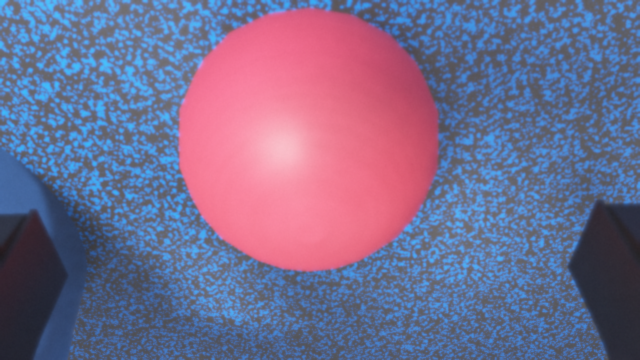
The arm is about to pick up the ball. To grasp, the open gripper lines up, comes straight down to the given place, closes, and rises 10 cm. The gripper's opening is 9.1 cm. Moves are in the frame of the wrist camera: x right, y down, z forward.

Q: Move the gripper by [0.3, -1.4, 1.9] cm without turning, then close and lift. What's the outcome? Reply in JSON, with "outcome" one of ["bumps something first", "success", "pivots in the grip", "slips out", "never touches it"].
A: {"outcome": "success"}
